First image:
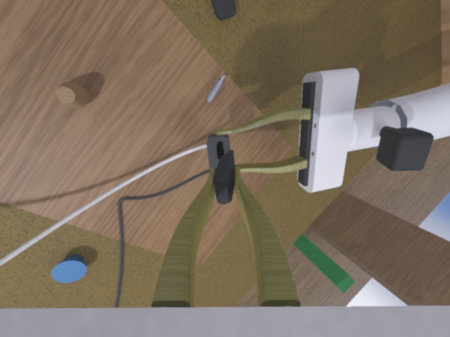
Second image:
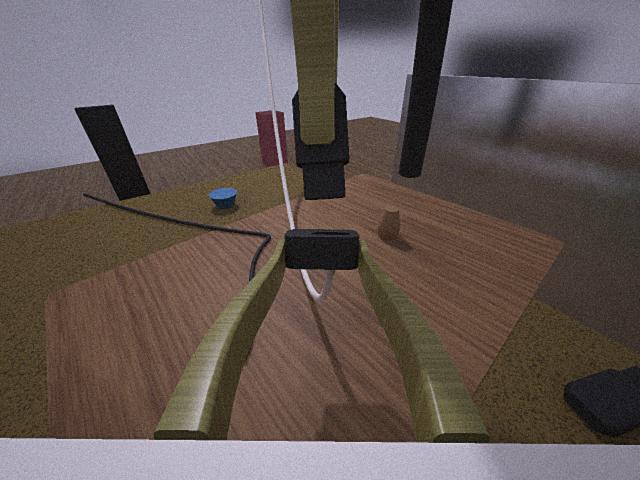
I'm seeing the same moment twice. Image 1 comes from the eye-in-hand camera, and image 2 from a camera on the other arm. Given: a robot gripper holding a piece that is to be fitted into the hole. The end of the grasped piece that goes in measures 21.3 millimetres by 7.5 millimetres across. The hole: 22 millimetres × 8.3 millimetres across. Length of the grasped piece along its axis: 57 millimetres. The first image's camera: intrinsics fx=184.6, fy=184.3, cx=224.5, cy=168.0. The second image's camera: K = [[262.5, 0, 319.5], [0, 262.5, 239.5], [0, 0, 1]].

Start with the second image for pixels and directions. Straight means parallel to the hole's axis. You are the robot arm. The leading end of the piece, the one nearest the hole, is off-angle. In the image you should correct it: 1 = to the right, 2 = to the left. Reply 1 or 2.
2
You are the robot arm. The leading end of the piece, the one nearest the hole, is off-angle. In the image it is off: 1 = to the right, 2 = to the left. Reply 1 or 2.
1
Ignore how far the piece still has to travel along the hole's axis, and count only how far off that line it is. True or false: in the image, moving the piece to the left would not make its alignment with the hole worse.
False
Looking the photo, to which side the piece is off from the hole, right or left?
Left
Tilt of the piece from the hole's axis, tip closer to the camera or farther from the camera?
closer
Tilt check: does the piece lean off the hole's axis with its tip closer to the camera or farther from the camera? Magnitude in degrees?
closer, 9°
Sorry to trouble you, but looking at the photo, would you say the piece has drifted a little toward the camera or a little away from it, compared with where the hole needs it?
toward
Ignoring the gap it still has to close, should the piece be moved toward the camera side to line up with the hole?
No
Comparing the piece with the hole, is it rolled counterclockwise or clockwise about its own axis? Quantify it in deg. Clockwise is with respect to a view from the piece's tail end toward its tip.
counterclockwise, 1°
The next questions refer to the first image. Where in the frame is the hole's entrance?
(220,151)
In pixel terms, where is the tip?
(230,160)
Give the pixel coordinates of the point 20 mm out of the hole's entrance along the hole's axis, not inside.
(220,157)
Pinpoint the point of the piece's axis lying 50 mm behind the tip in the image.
(222,188)
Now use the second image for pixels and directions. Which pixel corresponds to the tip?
(325,198)
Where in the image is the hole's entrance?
(330,233)
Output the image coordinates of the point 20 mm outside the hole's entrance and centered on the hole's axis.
(331,198)
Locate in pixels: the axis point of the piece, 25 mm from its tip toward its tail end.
(322,150)
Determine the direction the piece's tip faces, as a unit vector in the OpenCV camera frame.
[0.06, 1.00, 0.06]
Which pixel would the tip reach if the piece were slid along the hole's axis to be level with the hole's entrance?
(324,236)
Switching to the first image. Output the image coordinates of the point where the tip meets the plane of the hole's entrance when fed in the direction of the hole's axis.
(230,153)
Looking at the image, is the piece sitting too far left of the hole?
No
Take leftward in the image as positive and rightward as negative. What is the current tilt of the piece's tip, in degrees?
-8°
